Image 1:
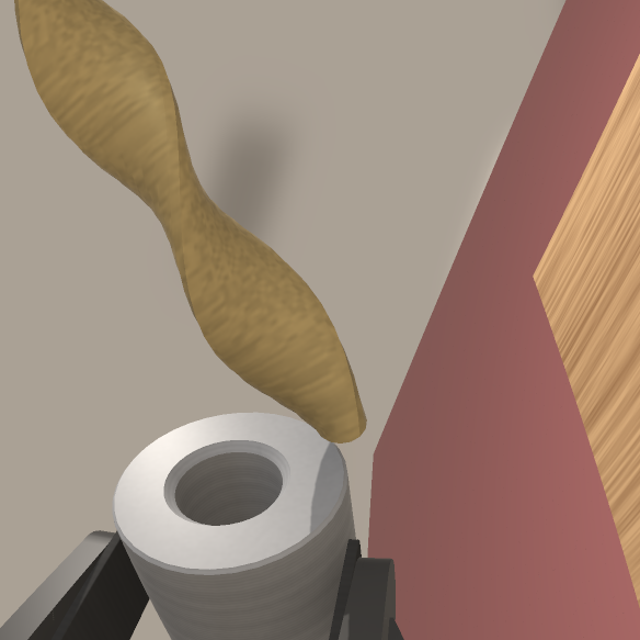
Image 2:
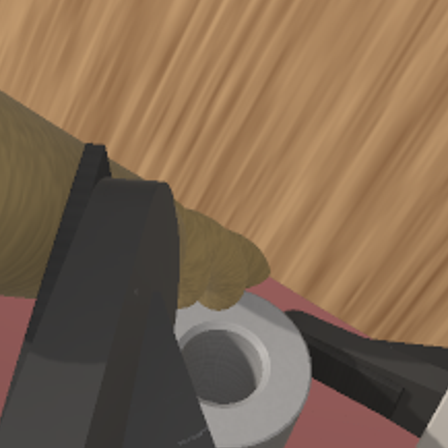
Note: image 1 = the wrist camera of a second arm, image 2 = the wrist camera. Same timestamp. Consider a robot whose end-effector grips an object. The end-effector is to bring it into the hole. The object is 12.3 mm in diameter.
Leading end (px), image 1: (339, 421)
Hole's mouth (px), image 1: (226, 479)
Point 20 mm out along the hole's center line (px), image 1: (189, 317)
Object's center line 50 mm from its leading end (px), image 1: (77, 41)
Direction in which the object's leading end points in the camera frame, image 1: [0.48, 0.77, 0.41]
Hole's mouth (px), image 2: (221, 363)
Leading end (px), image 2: (231, 273)
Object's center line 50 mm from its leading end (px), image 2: (170, 255)
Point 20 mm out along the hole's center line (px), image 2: (236, 309)
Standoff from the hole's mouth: 4.0 mm
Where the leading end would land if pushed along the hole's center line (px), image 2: (228, 284)
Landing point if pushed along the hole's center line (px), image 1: (342, 449)

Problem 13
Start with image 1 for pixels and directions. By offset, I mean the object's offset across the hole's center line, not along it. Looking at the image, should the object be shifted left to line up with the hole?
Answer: Yes

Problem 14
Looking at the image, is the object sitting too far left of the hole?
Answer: No

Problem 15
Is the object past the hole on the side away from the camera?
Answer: Yes

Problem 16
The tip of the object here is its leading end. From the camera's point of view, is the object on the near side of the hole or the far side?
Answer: The far side.

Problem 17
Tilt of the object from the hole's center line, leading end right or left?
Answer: Right

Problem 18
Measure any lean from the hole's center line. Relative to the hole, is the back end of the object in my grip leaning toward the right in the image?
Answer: No
